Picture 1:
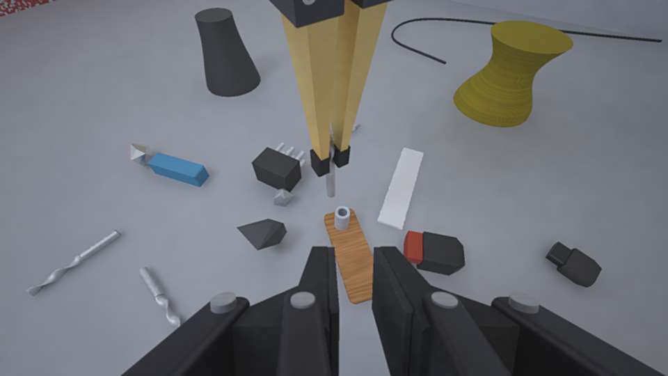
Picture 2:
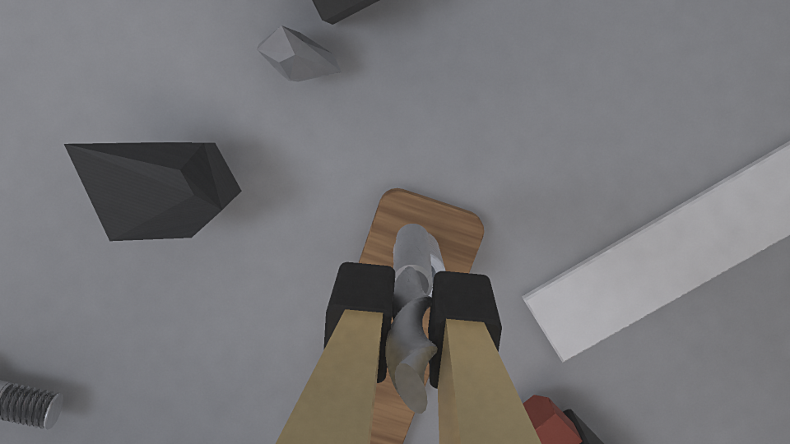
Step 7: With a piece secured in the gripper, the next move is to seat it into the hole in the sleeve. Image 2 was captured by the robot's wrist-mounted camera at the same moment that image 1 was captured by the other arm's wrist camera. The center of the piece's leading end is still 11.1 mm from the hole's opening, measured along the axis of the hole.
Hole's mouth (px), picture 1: (342, 211)
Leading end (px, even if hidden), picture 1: (331, 194)
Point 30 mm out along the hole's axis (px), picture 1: (344, 189)
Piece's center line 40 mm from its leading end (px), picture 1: (329, 159)
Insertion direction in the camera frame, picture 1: [0.00, 0.59, 0.81]
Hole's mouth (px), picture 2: (420, 277)
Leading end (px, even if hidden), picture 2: (412, 238)
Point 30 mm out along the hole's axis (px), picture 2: (429, 331)
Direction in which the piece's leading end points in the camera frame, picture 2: [0.03, -0.25, 0.97]
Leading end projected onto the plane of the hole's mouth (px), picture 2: (410, 224)
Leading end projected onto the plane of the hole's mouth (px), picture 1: (331, 202)
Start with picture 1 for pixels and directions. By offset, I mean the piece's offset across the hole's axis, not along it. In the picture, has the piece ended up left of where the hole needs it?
Yes
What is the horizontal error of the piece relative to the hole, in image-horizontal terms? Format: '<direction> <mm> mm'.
left 10 mm
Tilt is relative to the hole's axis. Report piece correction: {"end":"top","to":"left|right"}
{"end":"top","to":"right"}
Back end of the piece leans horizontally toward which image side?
Left
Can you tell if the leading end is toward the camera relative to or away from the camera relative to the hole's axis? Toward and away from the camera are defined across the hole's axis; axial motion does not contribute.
Away
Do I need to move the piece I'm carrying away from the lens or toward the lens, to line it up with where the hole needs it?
I need to move it toward the lens.
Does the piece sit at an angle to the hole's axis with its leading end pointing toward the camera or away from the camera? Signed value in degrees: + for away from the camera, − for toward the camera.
1
